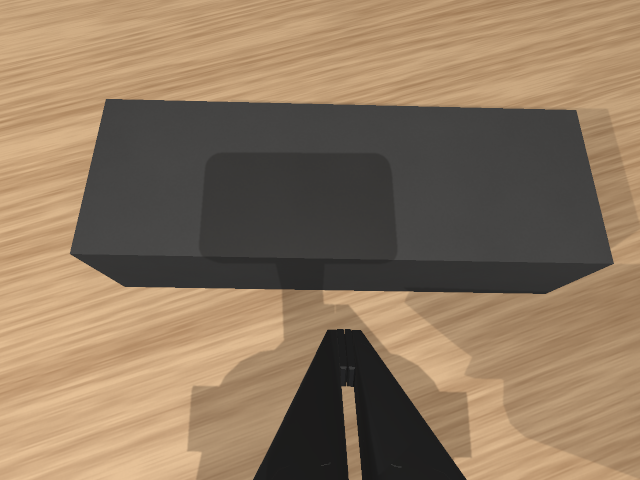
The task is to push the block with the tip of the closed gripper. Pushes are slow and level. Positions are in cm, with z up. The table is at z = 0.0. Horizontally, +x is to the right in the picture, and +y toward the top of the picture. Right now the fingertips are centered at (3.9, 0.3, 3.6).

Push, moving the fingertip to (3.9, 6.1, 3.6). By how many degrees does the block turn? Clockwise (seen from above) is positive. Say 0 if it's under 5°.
0
